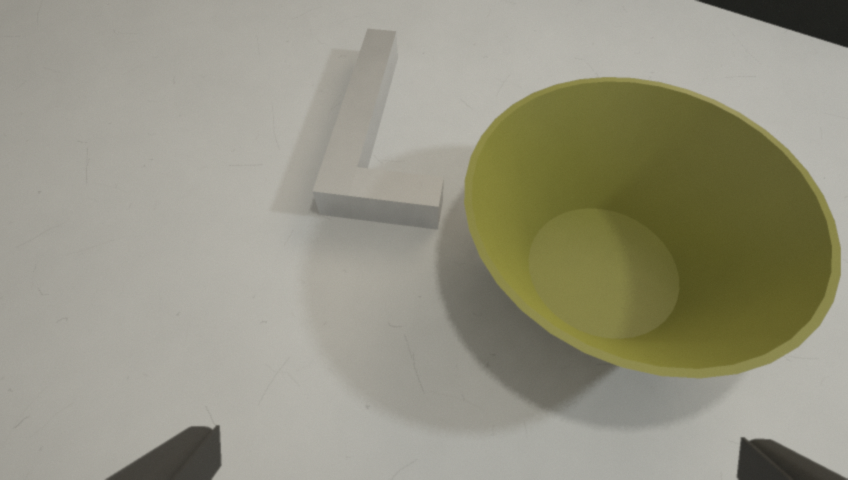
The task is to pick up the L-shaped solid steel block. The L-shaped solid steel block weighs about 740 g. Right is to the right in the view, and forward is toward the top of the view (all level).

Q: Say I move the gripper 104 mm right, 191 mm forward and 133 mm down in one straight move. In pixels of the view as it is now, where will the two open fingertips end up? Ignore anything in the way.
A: [523, 163] and [696, 165]

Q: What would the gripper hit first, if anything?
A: The bowl

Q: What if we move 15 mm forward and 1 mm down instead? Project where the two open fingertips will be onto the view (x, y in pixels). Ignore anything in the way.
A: [236, 378] and [713, 388]

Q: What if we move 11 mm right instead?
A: [271, 445] and [789, 457]

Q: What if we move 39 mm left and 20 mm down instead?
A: [88, 460] and [532, 471]

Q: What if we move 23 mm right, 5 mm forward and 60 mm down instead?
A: [361, 464] and [707, 472]
